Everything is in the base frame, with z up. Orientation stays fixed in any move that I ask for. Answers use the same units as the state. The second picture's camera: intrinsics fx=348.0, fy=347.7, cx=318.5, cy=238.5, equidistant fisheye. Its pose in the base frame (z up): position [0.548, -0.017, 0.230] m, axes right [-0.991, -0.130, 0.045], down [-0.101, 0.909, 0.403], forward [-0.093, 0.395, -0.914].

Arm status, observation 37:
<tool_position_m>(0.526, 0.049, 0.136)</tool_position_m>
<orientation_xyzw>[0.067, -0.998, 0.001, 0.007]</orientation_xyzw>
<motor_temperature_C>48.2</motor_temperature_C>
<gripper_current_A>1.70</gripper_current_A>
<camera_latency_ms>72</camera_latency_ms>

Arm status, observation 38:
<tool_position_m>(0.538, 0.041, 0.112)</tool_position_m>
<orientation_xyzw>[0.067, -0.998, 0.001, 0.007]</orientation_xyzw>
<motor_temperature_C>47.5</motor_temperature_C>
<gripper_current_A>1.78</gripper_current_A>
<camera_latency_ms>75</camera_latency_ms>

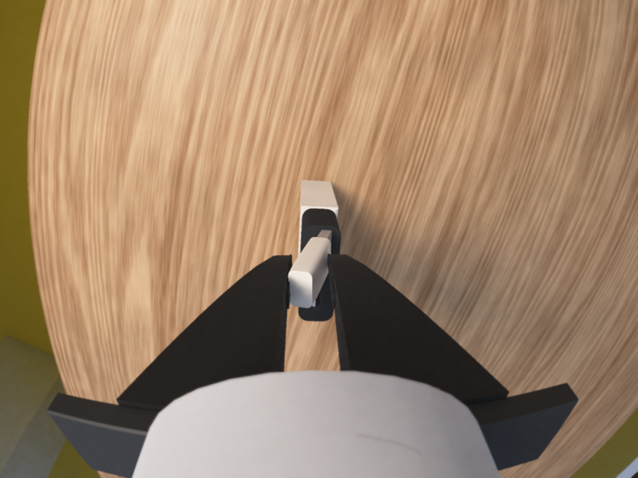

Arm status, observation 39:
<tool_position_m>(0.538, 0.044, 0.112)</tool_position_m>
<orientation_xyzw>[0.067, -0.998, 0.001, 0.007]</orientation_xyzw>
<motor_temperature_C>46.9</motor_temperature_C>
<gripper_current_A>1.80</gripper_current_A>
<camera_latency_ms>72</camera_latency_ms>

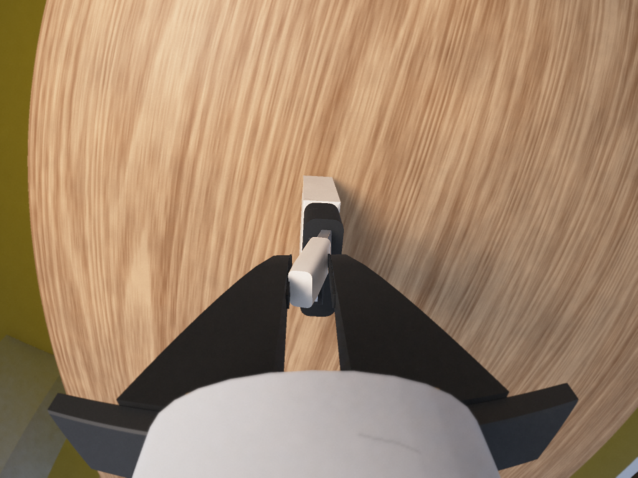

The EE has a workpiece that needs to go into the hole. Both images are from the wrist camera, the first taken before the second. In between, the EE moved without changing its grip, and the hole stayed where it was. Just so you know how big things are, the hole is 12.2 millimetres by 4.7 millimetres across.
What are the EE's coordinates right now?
(0.538, 0.044, 0.112)
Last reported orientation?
[0.067, -0.998, 0.001, 0.007]
